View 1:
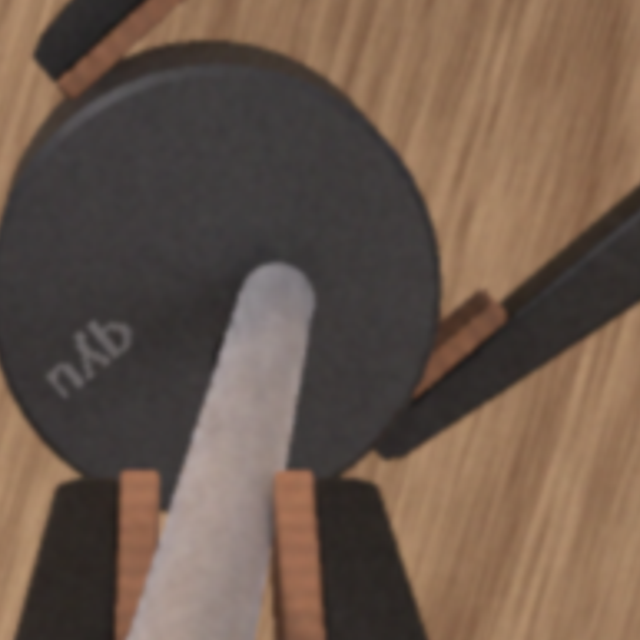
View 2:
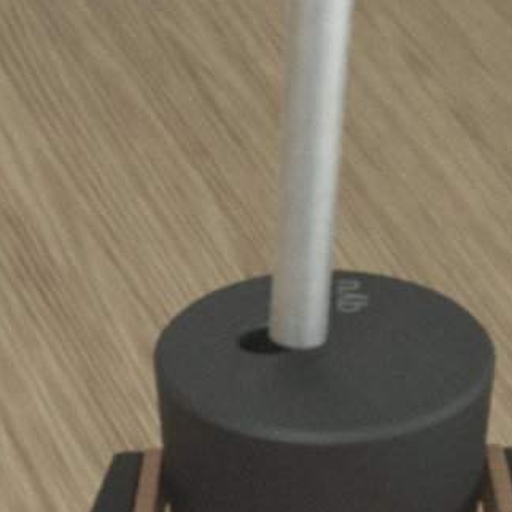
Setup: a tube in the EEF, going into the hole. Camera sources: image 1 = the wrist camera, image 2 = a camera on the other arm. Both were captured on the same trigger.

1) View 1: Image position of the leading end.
(276, 300)
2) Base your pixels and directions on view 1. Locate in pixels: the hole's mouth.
(255, 364)
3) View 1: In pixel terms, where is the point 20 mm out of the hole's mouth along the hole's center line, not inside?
(269, 418)
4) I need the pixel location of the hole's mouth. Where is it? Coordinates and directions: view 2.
(266, 338)
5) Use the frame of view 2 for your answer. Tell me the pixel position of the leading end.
(297, 335)
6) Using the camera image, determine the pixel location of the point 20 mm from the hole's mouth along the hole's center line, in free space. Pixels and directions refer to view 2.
(261, 171)
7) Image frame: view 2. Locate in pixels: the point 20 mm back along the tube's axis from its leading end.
(309, 155)
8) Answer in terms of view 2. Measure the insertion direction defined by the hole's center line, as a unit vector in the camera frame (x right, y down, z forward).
[0.01, 0.78, 0.62]
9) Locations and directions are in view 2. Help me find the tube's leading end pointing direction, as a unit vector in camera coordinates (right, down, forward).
[-0.06, 0.83, 0.55]
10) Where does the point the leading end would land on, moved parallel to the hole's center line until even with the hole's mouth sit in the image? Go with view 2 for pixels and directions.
(298, 360)
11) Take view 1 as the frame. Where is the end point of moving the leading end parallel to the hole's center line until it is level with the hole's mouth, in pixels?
(274, 293)
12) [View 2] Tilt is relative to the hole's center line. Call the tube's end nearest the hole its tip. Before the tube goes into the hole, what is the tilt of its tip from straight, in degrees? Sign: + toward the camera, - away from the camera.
+5°
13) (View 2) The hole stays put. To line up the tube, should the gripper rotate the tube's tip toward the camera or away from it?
Rotate the tip 5° away from the camera.
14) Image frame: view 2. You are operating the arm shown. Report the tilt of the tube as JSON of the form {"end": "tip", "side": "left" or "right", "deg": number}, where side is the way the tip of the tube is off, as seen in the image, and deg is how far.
{"end": "tip", "side": "left", "deg": 4}
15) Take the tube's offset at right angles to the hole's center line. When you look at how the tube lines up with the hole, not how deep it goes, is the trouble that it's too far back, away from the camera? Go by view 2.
No
